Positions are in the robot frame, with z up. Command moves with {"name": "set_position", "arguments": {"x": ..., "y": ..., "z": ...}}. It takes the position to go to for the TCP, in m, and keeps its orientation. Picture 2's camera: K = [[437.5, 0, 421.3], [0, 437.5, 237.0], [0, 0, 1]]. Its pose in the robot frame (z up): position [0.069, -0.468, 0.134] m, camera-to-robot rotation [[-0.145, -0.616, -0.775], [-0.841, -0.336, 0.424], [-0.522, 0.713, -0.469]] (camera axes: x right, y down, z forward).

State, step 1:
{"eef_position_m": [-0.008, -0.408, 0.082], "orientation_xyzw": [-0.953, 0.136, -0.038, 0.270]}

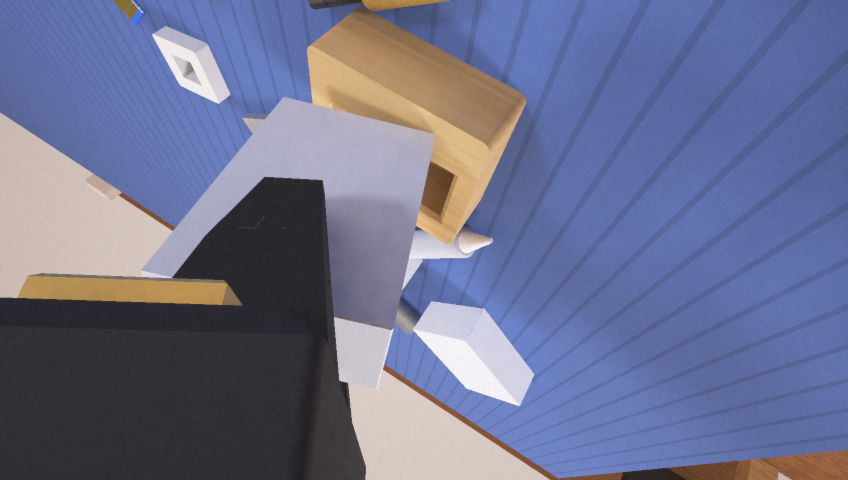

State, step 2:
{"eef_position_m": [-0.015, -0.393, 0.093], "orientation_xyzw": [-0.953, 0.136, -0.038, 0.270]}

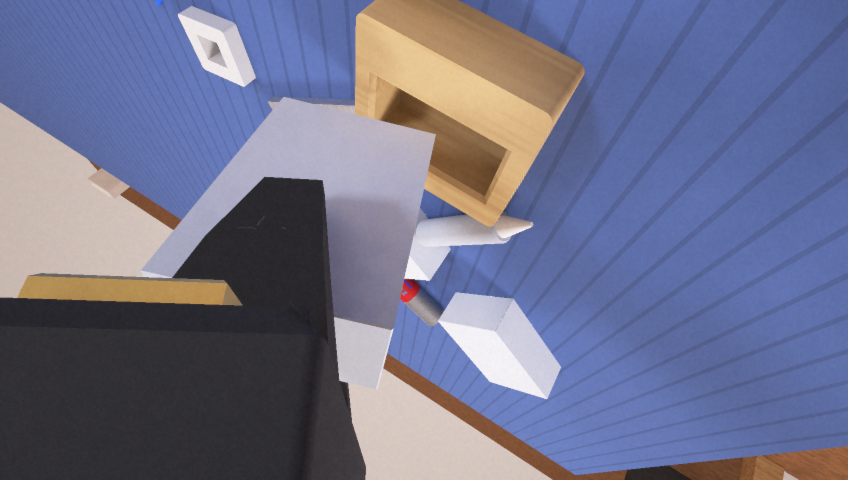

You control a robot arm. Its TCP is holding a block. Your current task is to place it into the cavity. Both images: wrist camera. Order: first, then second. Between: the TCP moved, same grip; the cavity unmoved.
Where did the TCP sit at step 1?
[-0.008, -0.408, 0.082]
